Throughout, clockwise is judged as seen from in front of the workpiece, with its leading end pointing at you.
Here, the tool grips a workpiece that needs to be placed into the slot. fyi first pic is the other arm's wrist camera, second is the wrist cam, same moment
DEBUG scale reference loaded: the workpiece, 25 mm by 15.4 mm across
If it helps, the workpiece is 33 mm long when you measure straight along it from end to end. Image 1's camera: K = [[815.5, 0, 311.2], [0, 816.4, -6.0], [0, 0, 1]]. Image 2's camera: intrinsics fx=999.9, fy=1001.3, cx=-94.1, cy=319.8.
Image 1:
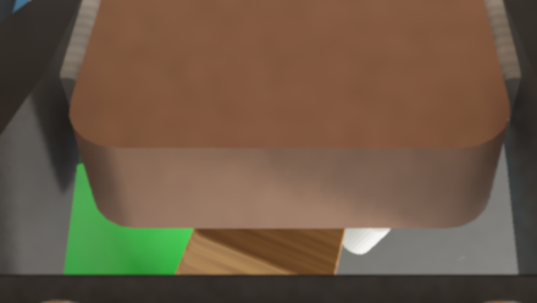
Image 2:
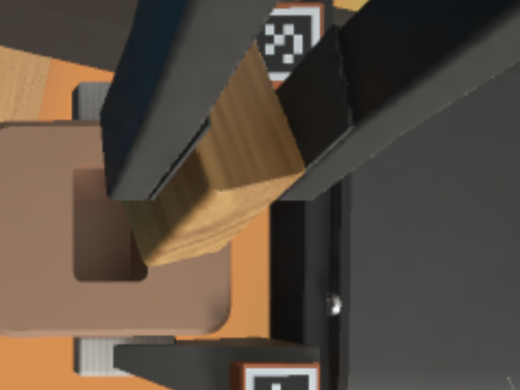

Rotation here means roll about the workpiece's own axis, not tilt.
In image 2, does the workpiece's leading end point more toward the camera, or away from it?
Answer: away
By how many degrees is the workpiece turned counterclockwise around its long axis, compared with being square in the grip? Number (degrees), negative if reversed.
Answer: -13
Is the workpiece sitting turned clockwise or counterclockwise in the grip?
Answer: clockwise
